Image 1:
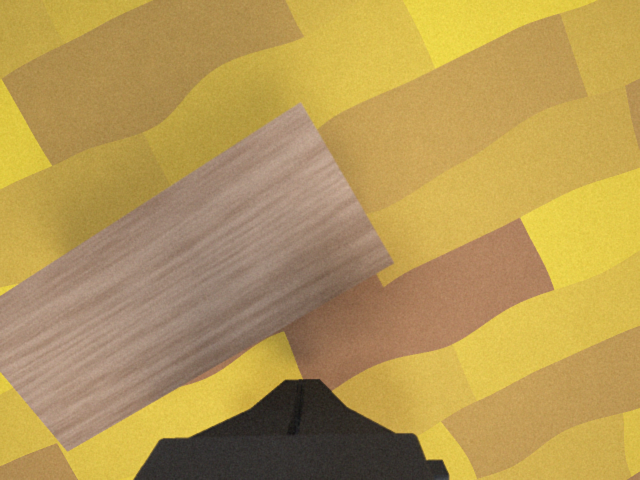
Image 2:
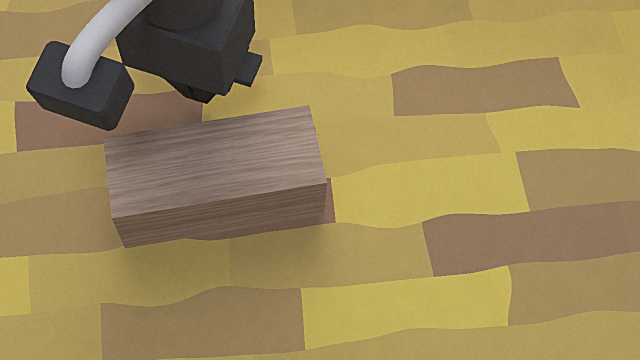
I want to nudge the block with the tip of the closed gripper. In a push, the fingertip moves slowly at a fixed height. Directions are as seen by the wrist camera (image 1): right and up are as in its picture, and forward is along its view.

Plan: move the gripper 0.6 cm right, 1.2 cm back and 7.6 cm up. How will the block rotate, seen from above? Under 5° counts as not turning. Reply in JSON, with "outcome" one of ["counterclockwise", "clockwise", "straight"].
{"outcome": "counterclockwise"}

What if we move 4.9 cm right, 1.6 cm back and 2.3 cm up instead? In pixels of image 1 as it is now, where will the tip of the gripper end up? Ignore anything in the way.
(419, 348)
